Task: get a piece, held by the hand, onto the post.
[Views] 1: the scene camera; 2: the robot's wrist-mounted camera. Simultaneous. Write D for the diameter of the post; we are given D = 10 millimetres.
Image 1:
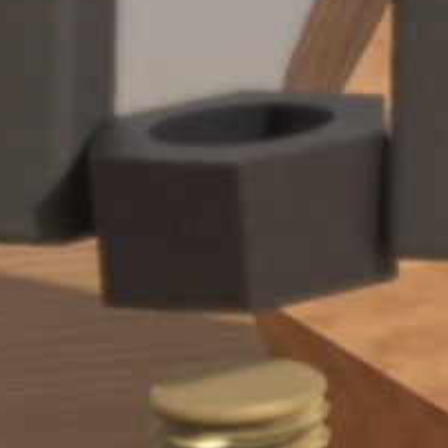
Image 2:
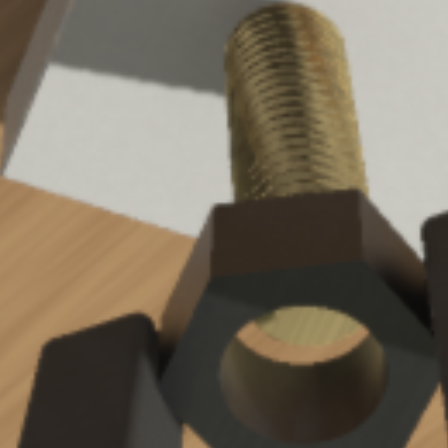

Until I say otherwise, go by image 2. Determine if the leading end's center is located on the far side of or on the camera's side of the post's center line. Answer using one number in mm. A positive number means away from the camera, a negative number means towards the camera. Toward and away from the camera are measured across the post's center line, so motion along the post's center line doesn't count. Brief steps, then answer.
Image 2: leading end at (302, 298), post at (311, 290)
Image 1: leading end at (253, 273), post at (237, 382)
Let g be the gap along the axis, d the offset away from image 2's camera, and s the offset to the right in image 2
s ≈ -0.7 mm
In image 2 it looks 0.4 mm out along the axis: 0.55 g + 0.83 d = 0.4
In image 1 it looks 6.0 mm out along the axis: 0.95 g - 0.25 d - 0.17 s = 6.0
Solving: g = 5.4 mm, d = -3.1 mm
So: -3.1

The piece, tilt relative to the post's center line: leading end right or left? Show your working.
Leading end at (302, 298)
10 mm back along its center line: (304, 391)
If it were straight, that would be at (311, 389)
The difference has a component of 8.0 px left
At about 16.46 px/mm, that's 8.0 / 16.46 = 0.5 mm
Its back end leans asin(0.5 / 10) = 3° that way, so its leading end points right
So: right

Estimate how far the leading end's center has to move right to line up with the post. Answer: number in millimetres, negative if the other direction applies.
+0.7
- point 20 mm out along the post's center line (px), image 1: (223, 27)
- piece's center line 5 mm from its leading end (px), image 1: (245, 185)
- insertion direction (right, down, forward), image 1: [0.01, 0.99, 0.17]
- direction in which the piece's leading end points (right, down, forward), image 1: [0.06, 0.99, 0.16]
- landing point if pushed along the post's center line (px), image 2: (297, 253)
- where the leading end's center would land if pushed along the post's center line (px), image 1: (256, 365)
